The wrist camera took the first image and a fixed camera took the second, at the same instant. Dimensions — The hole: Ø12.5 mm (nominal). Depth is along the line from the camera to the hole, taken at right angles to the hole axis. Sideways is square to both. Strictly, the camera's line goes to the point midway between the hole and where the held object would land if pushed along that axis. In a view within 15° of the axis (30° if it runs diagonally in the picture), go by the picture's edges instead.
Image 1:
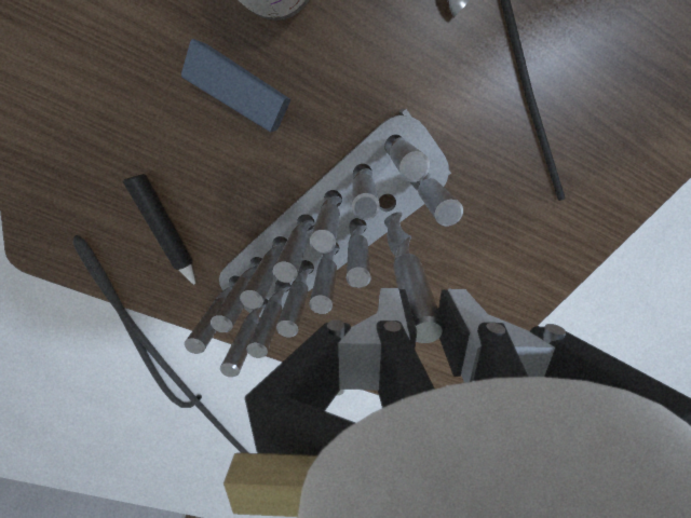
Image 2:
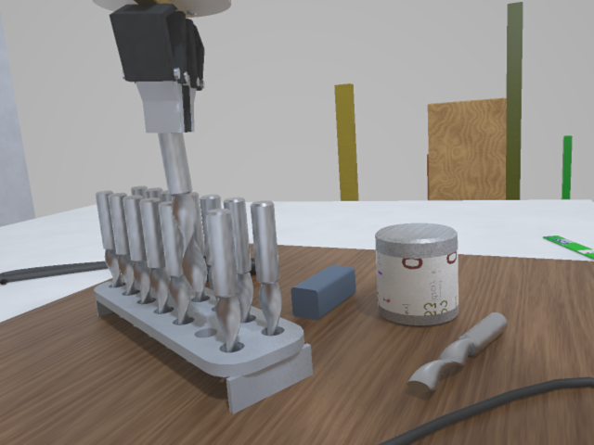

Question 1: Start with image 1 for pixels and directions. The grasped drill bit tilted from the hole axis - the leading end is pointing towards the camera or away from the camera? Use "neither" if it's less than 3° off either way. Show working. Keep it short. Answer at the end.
If it were straight, the grasped drill bit would be seen about 21° from end-on
It's seen about 25° from end-on
Its back end leans 25 - 21 = 4° away from the camera, so its leading end points towards the camera
So: Towards

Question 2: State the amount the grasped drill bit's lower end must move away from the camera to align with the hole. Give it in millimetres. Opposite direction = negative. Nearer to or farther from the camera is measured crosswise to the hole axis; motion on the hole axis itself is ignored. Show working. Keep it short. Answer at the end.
Image 1: leading end at (393, 218), hole at (387, 202)
Image 2: leading end at (197, 289), hole at (206, 333)
Let g be the gap along the axis, d the offset away from image 1's camera, and s the offset to the right in image 1
s ≈ 0.8 mm
In image 1 it looks 9.6 mm out along the axis: 0.31 g + 0.95 d - 0.01 s = 9.6
In image 2 it looks 23.2 mm out along the axis: 0.92 g - 0.05 d - 0.38 s = 23.2
Solving: g = 25.6 mm, d = 1.7 mm
So: -1.7

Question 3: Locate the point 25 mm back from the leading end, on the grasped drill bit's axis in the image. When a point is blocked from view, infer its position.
(398, 237)

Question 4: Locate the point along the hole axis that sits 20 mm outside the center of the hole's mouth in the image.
(390, 212)

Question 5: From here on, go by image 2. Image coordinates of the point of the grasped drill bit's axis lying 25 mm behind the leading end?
(189, 243)

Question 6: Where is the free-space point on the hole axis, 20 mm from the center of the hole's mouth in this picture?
(202, 297)

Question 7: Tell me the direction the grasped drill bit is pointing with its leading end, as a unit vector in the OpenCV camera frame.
[0.13, 0.97, 0.20]

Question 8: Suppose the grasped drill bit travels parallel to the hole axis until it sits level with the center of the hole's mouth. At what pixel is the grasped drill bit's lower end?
(203, 334)

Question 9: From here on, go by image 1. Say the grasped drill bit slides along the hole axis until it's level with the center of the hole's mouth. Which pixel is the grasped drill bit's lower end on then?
(388, 204)

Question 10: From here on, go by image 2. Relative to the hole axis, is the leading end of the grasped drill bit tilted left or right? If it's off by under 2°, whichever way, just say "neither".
Right

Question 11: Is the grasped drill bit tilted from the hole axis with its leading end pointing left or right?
Right
